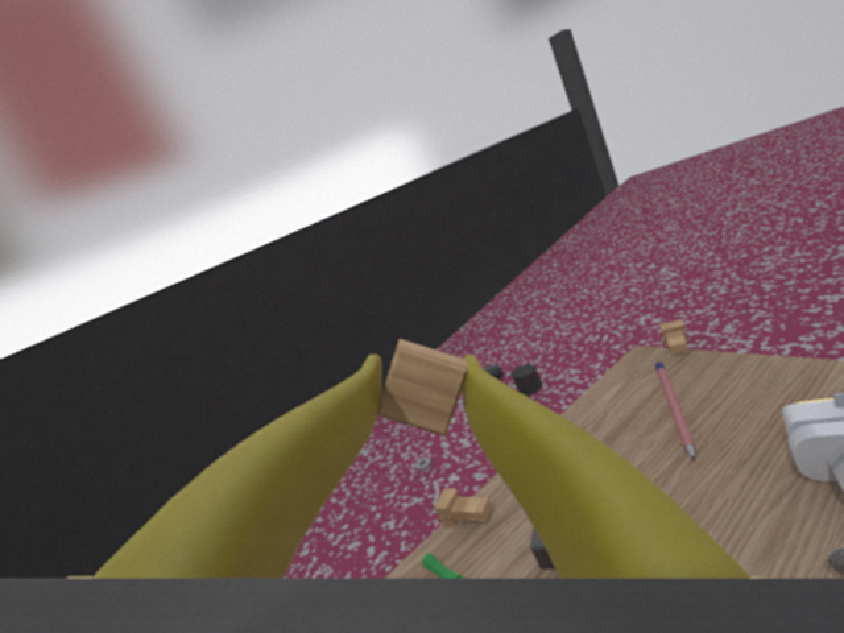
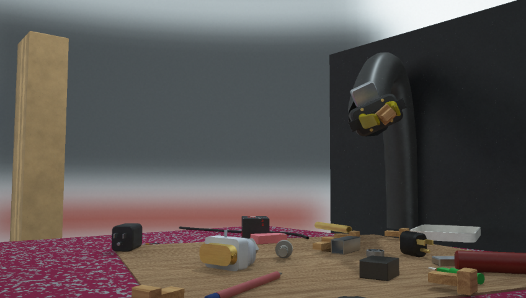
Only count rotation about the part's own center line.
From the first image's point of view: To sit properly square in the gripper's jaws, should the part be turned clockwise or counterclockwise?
counterclockwise
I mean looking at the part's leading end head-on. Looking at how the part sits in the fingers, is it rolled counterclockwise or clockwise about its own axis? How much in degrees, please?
counterclockwise, 17.8 degrees
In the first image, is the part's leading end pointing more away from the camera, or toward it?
away
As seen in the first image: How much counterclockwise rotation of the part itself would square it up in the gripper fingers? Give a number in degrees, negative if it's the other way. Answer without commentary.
17.8
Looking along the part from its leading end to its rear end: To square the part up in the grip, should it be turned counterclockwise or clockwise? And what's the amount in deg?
clockwise, 17.8 degrees
